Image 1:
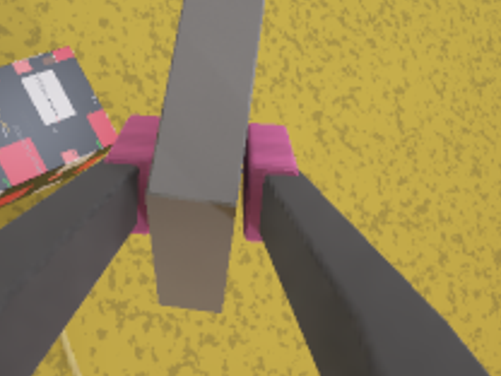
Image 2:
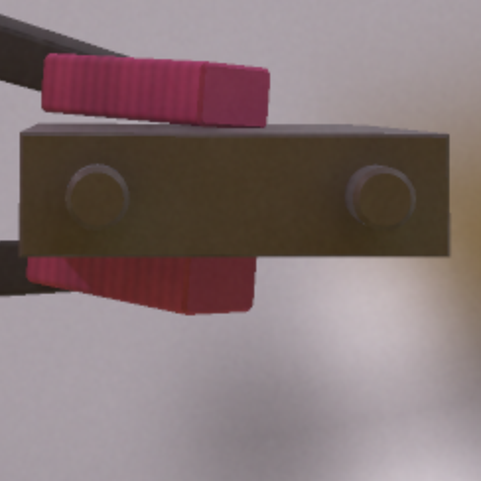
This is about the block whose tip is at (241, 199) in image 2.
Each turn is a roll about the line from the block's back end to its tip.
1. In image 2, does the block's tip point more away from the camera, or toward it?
toward

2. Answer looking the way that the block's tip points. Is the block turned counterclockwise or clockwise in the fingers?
clockwise

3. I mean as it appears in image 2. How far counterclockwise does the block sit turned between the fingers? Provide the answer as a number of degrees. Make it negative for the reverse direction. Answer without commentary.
4.3

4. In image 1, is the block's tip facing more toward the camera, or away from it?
away

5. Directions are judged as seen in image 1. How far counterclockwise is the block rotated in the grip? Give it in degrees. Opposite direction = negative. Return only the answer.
-4.3
